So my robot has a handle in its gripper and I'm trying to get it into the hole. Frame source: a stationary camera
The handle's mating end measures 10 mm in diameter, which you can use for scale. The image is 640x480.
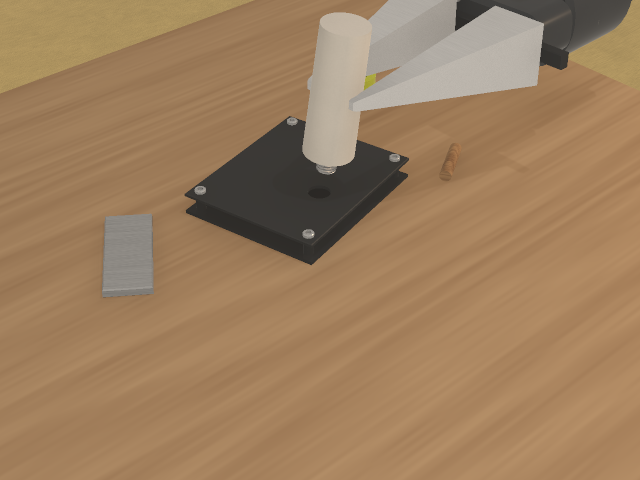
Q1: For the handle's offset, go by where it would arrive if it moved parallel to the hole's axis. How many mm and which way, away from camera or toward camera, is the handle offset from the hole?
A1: 3.3 mm away from the camera.

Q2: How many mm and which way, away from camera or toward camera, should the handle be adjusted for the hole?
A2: 3.3 mm toward the camera.

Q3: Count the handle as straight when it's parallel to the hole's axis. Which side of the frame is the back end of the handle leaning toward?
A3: Right

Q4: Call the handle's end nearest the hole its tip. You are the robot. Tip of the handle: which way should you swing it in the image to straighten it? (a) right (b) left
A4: a

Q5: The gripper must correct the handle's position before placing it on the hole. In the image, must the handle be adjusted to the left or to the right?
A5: To the left
